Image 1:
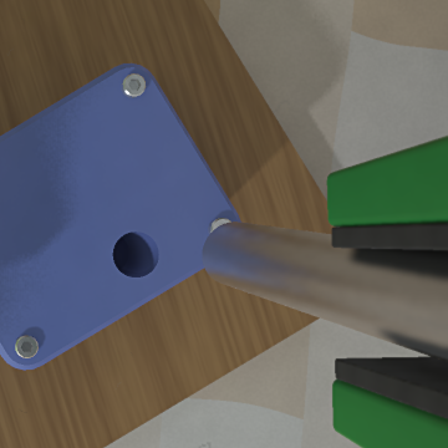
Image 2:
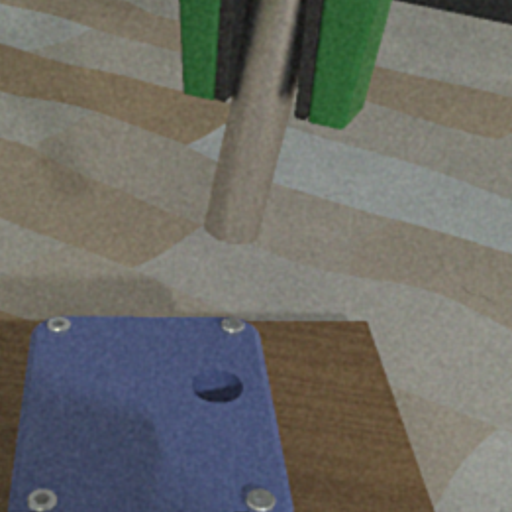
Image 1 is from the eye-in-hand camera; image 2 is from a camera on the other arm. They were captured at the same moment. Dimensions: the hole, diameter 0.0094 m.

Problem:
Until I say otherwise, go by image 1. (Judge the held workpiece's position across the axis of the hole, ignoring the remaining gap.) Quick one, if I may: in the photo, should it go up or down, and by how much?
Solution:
Down, 1.2 mm

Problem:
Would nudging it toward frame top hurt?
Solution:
Yes

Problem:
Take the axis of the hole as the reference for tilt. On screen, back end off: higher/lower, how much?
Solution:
Lower, 7°

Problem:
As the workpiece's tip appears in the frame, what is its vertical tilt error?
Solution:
Tip tilted up

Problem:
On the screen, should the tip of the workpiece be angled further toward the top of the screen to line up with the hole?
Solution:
No

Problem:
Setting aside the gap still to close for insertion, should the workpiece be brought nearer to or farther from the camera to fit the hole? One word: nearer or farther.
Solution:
nearer

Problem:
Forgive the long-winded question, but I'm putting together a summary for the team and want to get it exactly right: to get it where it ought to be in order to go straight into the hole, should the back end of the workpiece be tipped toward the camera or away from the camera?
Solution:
Toward

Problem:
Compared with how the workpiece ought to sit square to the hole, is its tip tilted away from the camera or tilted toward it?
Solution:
Toward it

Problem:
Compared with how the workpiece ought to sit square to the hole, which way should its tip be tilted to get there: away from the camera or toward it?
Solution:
Away from the camera
